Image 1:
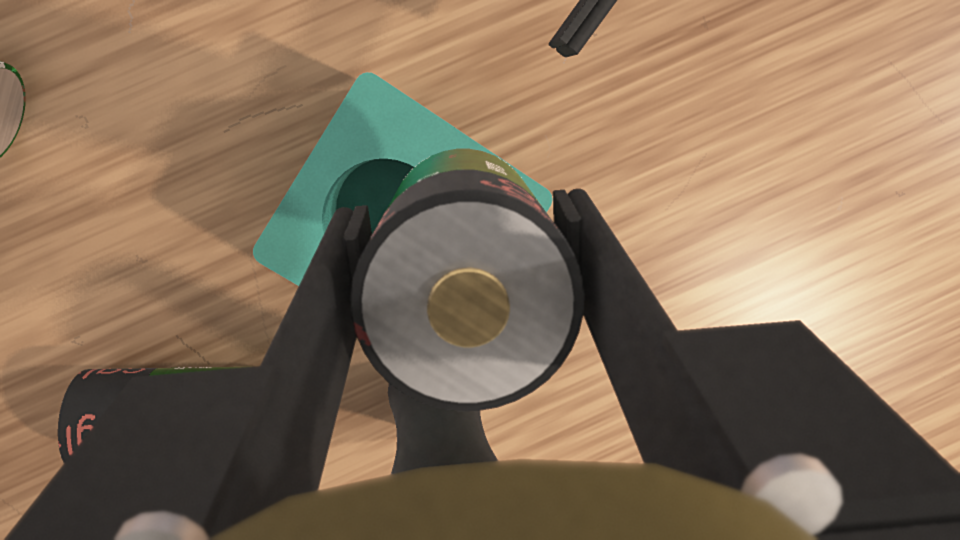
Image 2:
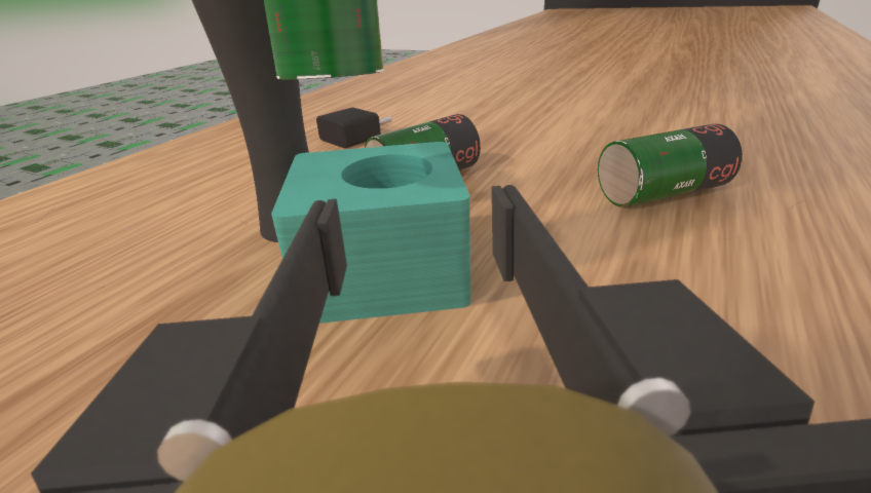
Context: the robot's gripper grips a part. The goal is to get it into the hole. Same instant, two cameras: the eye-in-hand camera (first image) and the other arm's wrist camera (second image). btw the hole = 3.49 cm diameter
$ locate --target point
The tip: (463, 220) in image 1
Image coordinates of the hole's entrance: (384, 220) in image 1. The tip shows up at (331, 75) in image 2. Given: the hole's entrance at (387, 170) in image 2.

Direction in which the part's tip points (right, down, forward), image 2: [0.06, 0.92, 0.39]
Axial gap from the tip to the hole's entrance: 38.3 mm
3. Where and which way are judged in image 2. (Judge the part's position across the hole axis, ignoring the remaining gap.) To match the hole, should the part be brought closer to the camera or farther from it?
Farther
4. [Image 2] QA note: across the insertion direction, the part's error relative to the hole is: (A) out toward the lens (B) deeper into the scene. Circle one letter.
A
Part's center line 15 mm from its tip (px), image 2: (324, 23)
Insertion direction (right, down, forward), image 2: [0.05, 0.86, 0.50]
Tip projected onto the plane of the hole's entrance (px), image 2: (348, 187)
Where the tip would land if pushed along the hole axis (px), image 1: (452, 208)
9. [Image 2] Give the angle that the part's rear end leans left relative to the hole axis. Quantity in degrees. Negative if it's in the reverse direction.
-0.8
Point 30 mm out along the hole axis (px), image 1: (380, 232)
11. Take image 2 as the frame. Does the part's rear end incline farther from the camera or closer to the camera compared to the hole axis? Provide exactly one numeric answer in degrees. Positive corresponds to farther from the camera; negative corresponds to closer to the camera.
7.1
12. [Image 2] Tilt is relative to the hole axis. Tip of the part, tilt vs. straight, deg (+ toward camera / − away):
7.1°
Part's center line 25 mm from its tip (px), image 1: (464, 246)
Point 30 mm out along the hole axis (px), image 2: (378, 89)
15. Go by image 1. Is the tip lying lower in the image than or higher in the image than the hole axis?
Higher
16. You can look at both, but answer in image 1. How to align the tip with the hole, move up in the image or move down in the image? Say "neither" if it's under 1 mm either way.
Down
